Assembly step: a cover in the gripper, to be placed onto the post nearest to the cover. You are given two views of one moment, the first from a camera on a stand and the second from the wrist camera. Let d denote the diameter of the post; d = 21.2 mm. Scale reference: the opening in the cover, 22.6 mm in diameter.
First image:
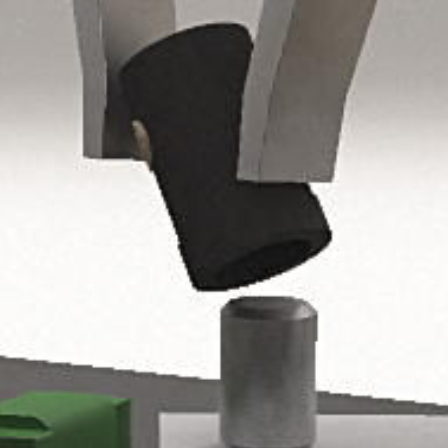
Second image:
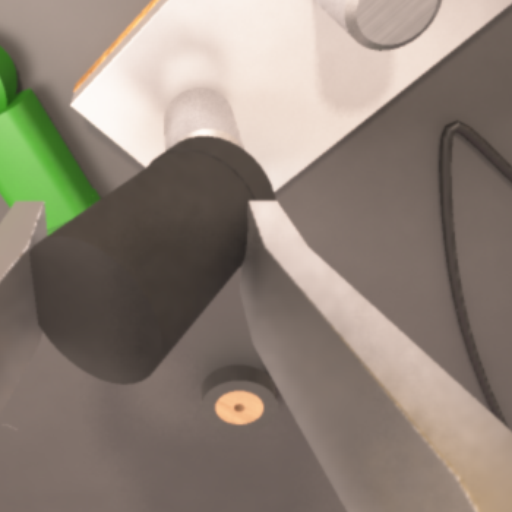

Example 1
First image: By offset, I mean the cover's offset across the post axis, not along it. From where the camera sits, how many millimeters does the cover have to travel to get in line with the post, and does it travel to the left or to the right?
1.2 mm, to the right
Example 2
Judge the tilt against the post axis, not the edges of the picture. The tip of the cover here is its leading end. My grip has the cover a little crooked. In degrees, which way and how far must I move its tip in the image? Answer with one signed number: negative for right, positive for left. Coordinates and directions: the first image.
20°
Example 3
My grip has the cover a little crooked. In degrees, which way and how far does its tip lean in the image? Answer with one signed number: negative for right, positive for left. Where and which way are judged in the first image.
-20°
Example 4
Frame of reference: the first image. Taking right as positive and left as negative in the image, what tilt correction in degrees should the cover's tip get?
-20°
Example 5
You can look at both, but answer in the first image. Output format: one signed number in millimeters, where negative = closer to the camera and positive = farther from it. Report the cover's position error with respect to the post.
-2.6
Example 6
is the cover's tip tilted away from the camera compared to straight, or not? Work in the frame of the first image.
no
